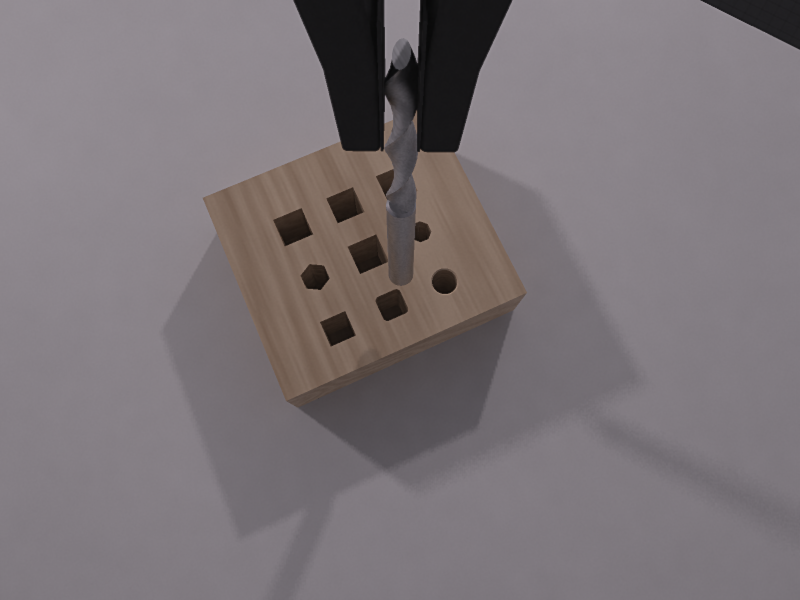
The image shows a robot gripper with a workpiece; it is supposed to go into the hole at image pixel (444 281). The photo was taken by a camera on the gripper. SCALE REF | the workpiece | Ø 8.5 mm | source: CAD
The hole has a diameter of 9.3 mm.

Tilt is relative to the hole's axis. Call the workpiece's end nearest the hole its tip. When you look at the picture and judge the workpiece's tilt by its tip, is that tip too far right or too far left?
The tip is too far right.

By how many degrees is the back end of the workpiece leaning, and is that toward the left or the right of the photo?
2°, toward the left.

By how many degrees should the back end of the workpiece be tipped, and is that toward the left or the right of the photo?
2°, toward the right.

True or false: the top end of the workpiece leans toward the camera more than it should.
False

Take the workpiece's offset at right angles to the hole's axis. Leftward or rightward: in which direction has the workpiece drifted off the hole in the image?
Leftward

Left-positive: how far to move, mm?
-16 mm

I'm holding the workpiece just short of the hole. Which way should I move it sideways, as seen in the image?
Right.

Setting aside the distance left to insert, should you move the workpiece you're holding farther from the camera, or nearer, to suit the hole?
Farther
